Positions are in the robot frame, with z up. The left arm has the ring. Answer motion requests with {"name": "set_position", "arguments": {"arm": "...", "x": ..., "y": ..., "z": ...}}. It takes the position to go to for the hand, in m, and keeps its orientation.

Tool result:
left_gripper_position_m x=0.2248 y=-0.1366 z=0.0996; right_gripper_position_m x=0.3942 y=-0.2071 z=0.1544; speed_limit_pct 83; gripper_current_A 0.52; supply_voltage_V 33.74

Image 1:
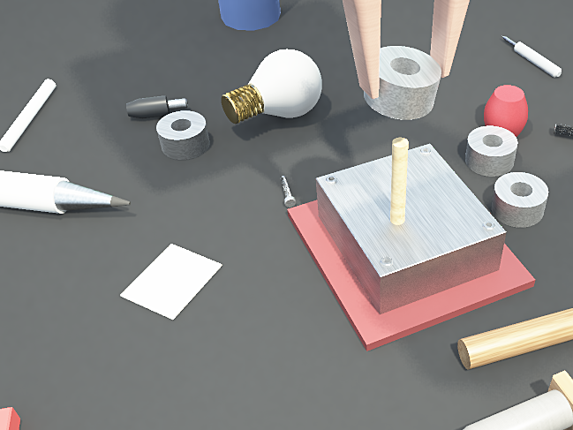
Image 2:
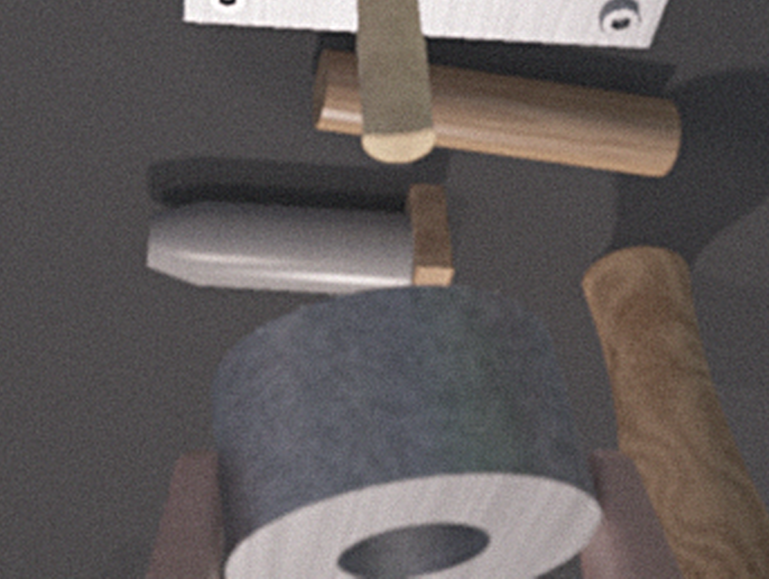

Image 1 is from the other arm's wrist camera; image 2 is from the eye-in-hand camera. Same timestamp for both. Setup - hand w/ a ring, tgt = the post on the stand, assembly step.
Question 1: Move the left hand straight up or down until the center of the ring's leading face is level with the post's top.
{"name": "set_position", "arguments": {"arm": "left", "x": 0.2248, "y": -0.1366, "z": 0.0778}}
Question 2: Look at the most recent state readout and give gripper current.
0.52 A
